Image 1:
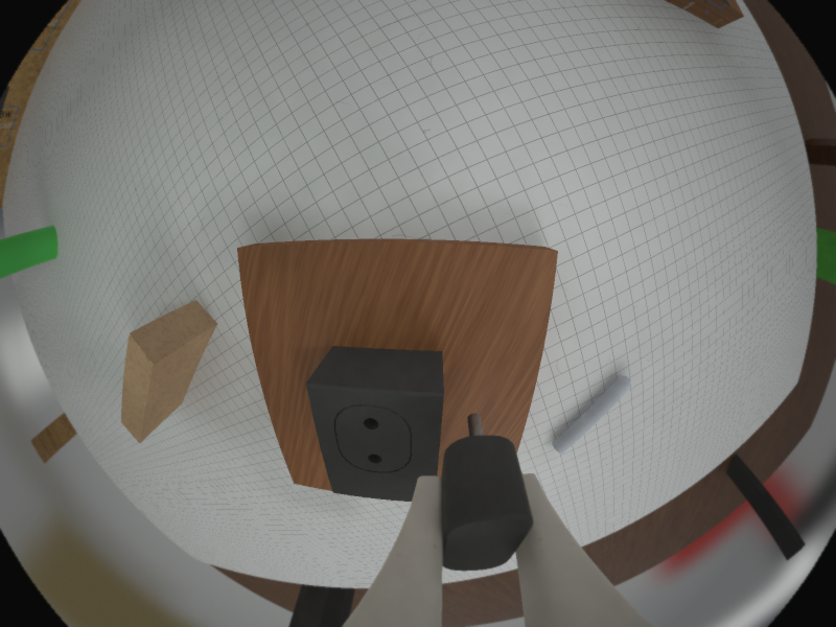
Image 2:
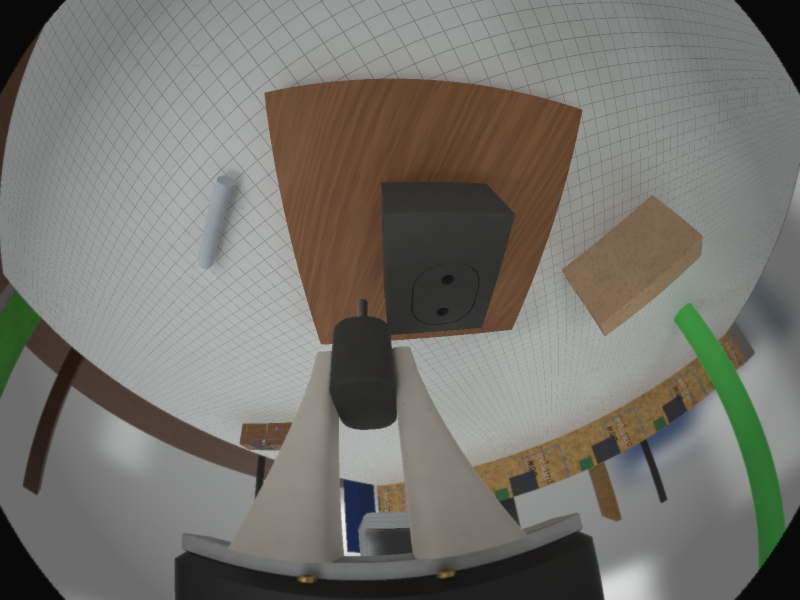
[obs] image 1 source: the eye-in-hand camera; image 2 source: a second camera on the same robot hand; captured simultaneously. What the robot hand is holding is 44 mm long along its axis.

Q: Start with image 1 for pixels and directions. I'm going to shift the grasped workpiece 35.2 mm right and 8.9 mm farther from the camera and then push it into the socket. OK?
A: Not yet. That move goes the wrong way. Swing the grasped workpiece's tail end 3 degrees closer to the camera, pivoting on its tip. Shift the grasped workpiece 35.2 mm left and 8.9 mm farther from the camera. Then slide it straight in.
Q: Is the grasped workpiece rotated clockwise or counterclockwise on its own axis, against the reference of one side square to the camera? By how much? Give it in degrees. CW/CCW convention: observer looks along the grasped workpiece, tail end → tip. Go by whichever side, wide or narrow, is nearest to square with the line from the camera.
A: 11 degrees clockwise
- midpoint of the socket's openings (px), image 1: (373, 442)
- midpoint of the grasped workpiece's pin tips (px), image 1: (470, 436)
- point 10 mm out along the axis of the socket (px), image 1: (368, 461)
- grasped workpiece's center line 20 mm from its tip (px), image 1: (475, 481)
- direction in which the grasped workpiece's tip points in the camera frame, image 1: [0.06, -0.37, 0.93]
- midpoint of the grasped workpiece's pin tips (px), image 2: (364, 318)
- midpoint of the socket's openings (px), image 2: (445, 296)
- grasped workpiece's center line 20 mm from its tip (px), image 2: (364, 354)
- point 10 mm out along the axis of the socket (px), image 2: (450, 313)
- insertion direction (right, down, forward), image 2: [-0.10, -0.69, 0.72]
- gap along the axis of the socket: 2.3 mm
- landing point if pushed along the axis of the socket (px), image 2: (364, 314)
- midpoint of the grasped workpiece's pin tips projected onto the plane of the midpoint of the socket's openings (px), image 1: (469, 432)
